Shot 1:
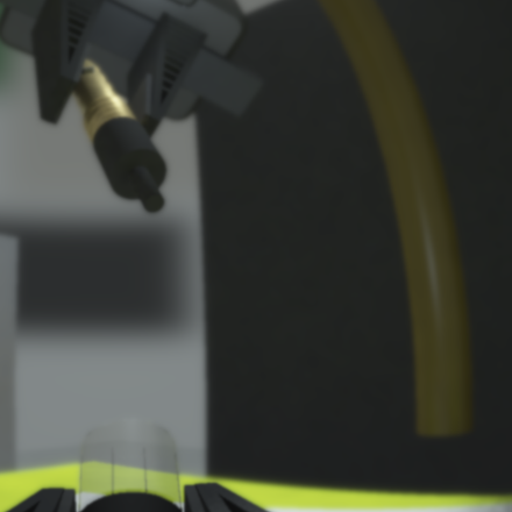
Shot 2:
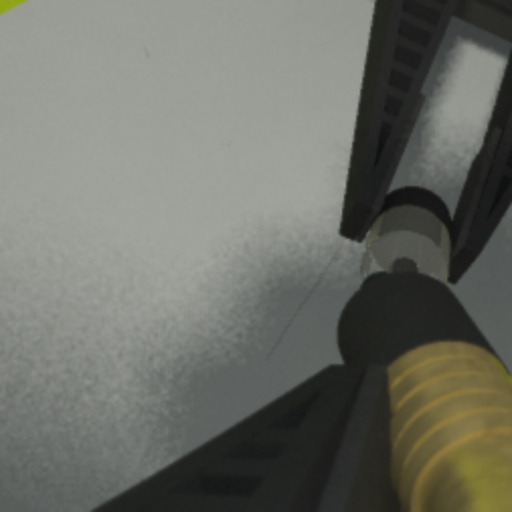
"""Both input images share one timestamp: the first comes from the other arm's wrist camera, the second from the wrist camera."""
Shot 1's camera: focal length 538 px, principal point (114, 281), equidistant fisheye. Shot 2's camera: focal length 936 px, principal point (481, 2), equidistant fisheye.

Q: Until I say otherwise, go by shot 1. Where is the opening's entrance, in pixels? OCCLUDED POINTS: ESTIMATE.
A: (128, 448)
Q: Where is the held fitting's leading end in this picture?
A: (154, 204)
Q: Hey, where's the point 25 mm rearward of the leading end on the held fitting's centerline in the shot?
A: (122, 146)
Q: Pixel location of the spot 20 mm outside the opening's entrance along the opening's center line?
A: (125, 361)
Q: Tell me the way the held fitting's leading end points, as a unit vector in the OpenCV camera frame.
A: [0.25, 0.67, -0.70]
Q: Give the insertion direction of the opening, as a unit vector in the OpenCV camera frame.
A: [0.01, 0.57, -0.82]
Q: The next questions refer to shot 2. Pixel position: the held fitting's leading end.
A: (379, 289)
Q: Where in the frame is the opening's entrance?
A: (404, 272)
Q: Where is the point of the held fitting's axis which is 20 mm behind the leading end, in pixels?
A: (420, 367)
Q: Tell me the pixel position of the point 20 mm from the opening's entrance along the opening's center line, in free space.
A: (394, 326)
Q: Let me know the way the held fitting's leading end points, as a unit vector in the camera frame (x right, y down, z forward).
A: [-0.29, -0.09, 0.95]
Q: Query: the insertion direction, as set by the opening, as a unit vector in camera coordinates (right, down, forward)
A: [-0.01, -0.14, 0.99]
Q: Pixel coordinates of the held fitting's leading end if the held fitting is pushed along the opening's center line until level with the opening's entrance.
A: (408, 164)
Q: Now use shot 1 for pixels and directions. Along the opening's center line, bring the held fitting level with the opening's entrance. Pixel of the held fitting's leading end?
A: (178, 364)
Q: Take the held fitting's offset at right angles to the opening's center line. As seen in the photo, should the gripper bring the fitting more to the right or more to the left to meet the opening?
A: It should bring it more to the left.
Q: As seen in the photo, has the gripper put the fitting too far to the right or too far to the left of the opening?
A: It has put it too far to the right.
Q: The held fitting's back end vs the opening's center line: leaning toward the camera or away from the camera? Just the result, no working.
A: Toward
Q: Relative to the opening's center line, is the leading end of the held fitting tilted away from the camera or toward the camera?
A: Away
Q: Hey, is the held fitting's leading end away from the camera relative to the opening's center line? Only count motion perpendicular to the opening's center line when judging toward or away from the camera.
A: No
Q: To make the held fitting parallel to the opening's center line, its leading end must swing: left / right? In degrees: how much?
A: Left, 13 deg
